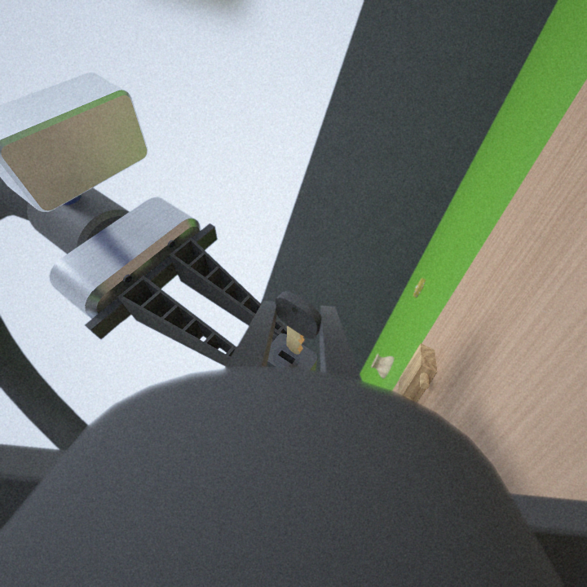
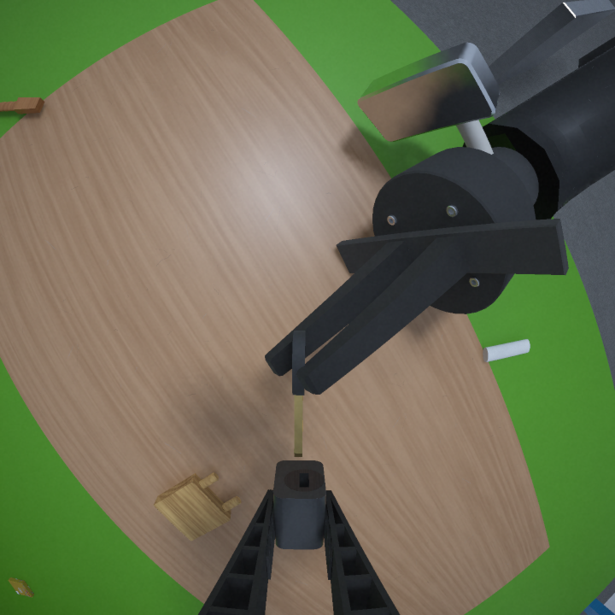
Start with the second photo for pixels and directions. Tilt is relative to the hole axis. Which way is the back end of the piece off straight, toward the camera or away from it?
Away from the camera, by 3°.
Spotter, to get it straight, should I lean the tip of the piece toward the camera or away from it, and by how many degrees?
Away from the camera, 3°
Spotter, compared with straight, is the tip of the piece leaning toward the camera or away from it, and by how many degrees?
Toward the camera, 3°
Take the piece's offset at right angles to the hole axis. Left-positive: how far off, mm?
2.1 mm
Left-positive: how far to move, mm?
-2.1 mm
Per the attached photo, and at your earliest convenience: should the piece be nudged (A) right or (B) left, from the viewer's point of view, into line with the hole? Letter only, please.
A
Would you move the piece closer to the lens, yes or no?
Yes
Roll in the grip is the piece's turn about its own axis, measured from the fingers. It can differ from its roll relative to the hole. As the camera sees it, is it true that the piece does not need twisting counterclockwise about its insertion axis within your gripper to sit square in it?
No
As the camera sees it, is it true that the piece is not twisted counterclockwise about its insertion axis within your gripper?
Yes
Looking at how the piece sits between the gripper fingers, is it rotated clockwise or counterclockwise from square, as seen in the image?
Clockwise
